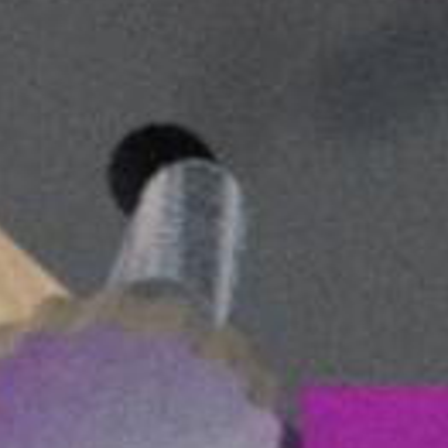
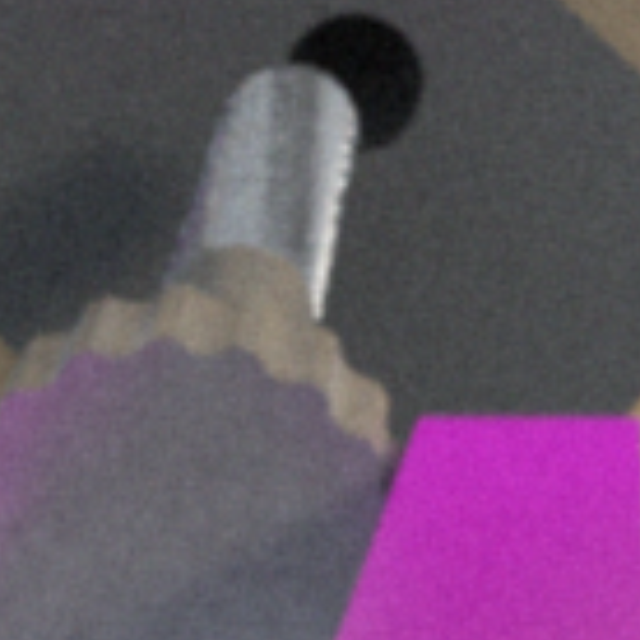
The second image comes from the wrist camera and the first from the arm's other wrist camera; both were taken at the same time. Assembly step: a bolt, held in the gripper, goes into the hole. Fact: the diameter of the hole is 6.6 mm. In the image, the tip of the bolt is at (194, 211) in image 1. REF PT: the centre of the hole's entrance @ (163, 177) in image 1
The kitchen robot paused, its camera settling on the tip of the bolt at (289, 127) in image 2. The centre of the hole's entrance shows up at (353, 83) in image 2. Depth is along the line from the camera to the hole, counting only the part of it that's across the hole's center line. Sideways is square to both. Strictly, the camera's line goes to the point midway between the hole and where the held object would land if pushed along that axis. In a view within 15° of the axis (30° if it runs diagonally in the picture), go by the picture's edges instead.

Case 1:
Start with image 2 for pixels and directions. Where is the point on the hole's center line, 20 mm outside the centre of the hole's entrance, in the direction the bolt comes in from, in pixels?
(344, 186)
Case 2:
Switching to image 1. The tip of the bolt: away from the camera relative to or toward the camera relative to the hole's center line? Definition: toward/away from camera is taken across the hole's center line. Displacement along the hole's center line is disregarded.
Toward
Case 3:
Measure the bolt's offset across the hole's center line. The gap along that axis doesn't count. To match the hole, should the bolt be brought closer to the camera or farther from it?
Farther
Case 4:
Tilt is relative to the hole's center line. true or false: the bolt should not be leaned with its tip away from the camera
true
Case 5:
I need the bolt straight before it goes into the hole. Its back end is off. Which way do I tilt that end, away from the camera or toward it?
Away from the camera.
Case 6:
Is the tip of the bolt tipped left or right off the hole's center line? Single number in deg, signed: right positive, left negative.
-1
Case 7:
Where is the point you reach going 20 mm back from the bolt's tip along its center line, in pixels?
(162, 318)
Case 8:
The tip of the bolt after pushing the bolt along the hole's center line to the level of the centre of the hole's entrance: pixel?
(209, 172)
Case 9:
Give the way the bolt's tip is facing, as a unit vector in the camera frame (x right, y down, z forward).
[0.08, -0.34, 0.94]
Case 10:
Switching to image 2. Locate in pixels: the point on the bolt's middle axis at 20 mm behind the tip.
(245, 288)
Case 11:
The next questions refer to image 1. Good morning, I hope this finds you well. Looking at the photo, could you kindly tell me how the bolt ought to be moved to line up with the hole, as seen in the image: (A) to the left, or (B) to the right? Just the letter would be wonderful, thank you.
A
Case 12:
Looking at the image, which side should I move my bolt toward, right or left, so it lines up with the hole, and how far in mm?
Left, 2.3 mm
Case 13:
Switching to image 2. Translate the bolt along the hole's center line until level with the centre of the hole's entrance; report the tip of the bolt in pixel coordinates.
(295, 94)
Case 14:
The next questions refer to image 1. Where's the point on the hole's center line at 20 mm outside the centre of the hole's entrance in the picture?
(110, 301)
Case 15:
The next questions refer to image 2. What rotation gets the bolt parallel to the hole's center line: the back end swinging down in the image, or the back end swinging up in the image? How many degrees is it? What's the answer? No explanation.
Up, 5°
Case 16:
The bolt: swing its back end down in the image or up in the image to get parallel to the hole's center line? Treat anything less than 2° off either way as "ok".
Up
